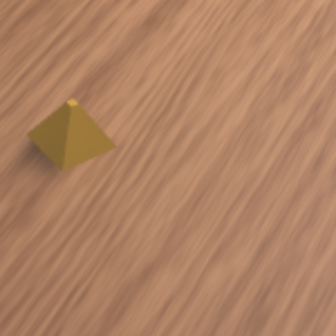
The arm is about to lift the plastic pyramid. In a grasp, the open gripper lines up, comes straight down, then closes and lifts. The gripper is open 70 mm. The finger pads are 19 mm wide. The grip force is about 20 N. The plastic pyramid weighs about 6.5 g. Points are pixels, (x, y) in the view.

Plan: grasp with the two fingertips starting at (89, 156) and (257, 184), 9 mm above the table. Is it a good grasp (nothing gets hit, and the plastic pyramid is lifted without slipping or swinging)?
No.
